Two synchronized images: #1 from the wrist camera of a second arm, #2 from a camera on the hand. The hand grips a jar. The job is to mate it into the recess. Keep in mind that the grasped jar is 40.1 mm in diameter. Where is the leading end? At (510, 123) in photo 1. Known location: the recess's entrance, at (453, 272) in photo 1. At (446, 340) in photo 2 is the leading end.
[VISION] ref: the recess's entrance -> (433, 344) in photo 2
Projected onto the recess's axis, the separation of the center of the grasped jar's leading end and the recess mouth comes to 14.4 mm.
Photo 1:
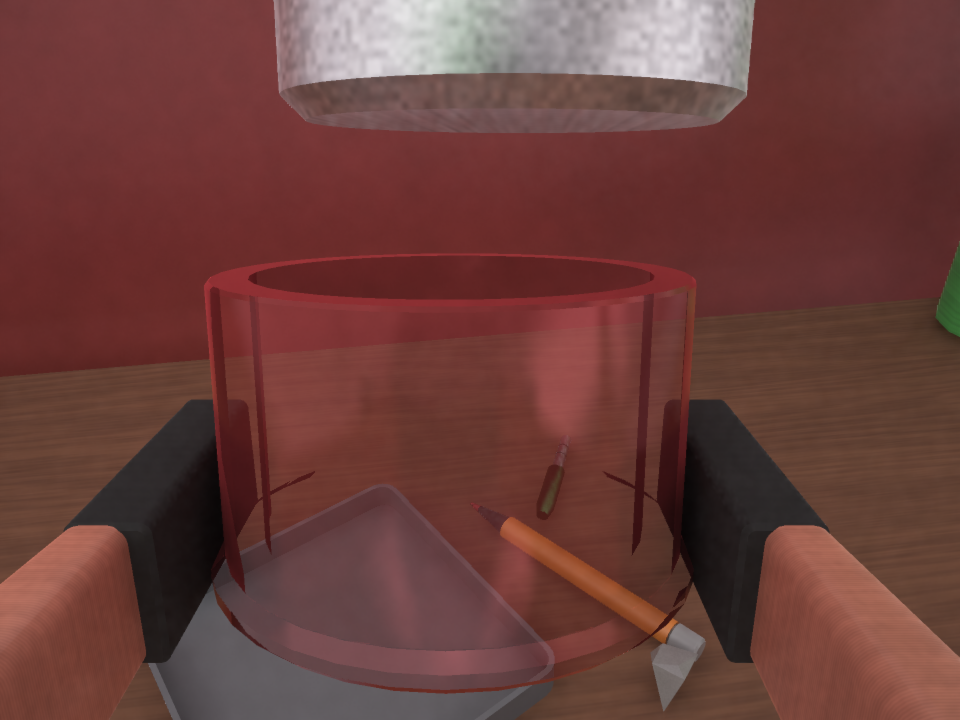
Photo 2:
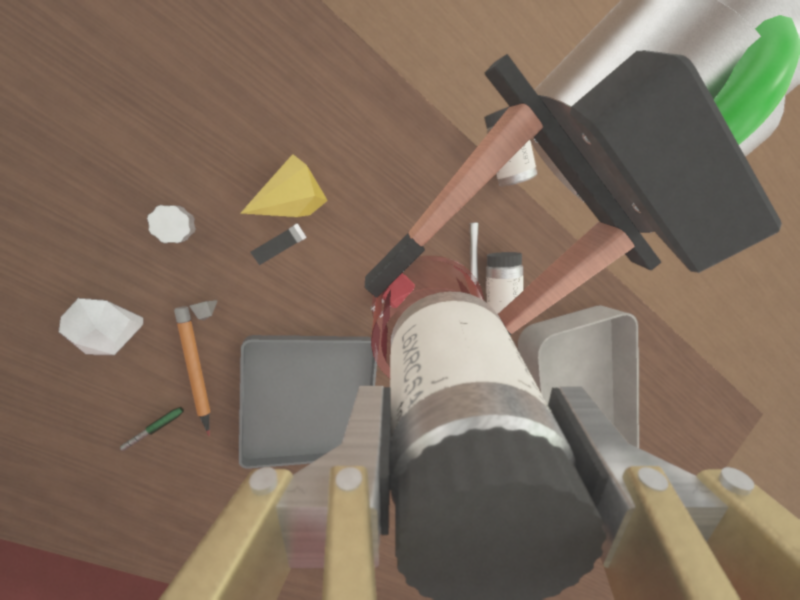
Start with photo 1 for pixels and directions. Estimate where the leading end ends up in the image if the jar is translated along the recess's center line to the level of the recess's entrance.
(508, 283)
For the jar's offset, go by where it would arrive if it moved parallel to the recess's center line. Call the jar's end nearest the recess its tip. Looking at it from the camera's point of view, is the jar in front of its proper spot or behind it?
front
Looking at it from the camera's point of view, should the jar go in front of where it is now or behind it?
behind
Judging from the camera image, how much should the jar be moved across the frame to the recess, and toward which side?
5.6 mm toward the left
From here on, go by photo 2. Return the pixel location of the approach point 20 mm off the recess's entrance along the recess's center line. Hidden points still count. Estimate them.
(437, 375)
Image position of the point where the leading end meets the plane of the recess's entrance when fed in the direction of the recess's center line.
(442, 320)
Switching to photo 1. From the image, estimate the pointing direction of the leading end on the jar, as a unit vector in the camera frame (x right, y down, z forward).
[-0.01, 0.97, 0.24]
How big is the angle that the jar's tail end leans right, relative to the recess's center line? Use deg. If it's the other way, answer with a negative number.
0
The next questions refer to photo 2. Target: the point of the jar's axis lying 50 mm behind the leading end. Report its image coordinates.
(474, 451)
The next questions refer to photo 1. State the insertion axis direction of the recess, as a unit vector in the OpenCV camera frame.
[0.00, 0.98, 0.22]
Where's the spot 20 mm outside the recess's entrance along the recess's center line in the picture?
(451, 75)
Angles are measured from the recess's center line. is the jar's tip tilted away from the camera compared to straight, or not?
yes
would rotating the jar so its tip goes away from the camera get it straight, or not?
no
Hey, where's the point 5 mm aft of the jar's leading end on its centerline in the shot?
(511, 64)
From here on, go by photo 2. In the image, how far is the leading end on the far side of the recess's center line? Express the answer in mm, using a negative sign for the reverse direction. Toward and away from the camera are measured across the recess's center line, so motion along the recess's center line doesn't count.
-10.5
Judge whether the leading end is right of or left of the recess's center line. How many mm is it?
right, 5.4 mm
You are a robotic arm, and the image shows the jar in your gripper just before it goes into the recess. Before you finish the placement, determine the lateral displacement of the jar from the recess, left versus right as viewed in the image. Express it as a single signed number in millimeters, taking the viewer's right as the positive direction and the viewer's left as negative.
+5.4 mm
